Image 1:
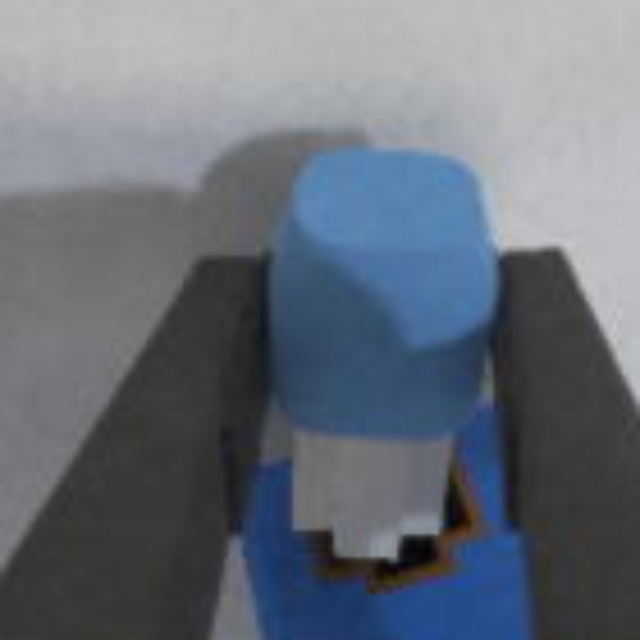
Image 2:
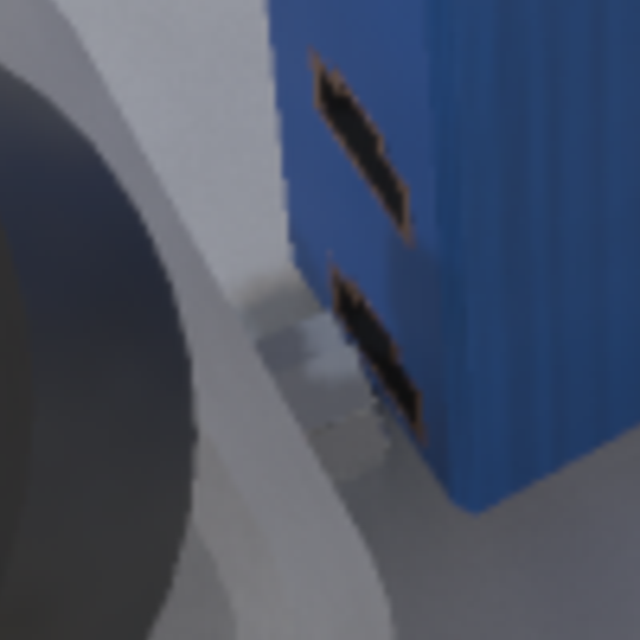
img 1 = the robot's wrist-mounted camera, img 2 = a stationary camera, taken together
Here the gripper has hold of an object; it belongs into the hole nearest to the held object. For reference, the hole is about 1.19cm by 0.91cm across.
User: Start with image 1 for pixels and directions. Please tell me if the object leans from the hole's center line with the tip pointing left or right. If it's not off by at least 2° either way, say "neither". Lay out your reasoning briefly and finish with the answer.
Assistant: Tip at (366, 498)
30 mm back along its center line: (386, 232)
If it were straight, that would be at (339, 240)
The difference has a component of 48.1 px right
At about 14.8 px/mm, that's 48.1 / 14.8 = 3.2 mm
Its rear end leans asin(3.2 / 30) = 6° that way, so its tip points left
=> Left
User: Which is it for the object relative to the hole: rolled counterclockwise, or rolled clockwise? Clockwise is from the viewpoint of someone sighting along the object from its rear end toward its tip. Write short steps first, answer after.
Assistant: Across its tip, its midline runs from (295, 494) to (438, 501)
Matched to the hole, that would run from (297, 513) to (434, 482)
So it's rolled about 18° clockwise
=> Clockwise
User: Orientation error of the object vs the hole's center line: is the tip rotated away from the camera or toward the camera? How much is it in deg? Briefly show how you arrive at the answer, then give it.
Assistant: Tip at (366, 498)
30 mm back along its center line: (386, 232)
If it were straight, that would be at (339, 240)
The difference has a component of 4.4 px away from the camera
At about 10.75 px/mm, that's 4.4 / 10.75 = 0.4 mm
Its rear end leans asin(0.4 / 30) = 1° that way, so its tip points toward the camera
=> Toward, 1°
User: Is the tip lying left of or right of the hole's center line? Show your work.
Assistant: Tip at (366, 498), hole at (390, 511)
Gap along the axis ≈ 2.7 mm
Pushed straight in, it lands at (368, 516)
Its miss has a component of 22.0 px left
Scale that way ≈ 12.15 px/mm
Offset = 22.0 / 12.15 = 1.8 mm
=> Left
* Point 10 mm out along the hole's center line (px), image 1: (383, 437)
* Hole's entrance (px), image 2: (377, 351)
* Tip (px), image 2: (359, 386)
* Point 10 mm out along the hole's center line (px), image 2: (263, 413)
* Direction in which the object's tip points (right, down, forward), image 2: [0.90, -0.35, 0.28]
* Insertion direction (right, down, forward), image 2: [0.84, -0.43, 0.32]
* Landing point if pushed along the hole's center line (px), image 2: (389, 370)
